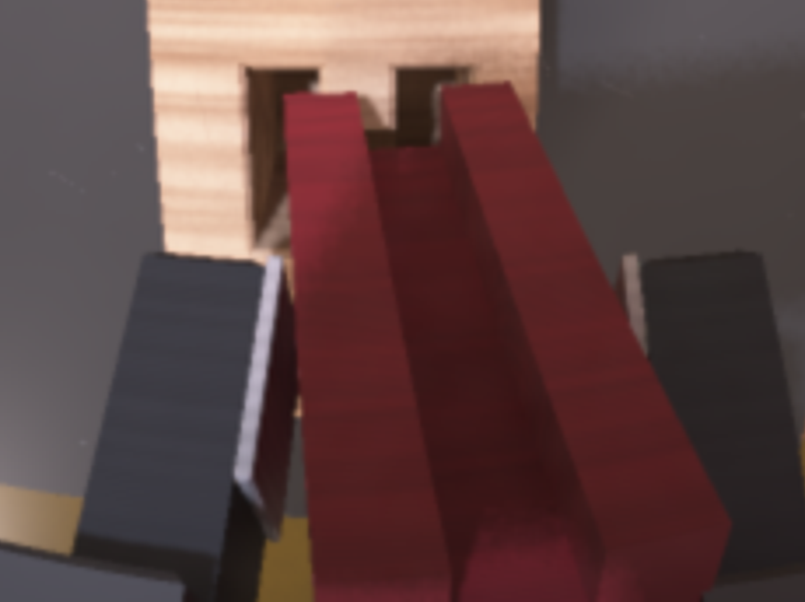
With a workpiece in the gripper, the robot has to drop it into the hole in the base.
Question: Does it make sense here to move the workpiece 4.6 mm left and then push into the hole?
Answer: Not yet. Swing the workpiece's rear end 6° left and 4° to the near side, pivoting on its tip. Then make that move, and slide it straight in.
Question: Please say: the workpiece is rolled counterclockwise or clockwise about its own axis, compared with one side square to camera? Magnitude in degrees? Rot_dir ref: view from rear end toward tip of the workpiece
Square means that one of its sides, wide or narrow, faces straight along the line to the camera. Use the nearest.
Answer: Clockwise, 10°
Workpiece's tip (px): (398, 180)
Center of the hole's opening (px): (358, 167)
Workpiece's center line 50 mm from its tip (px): (474, 501)
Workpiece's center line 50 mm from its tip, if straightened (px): (402, 475)
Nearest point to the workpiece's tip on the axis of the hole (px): (357, 181)
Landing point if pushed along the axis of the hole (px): (398, 167)
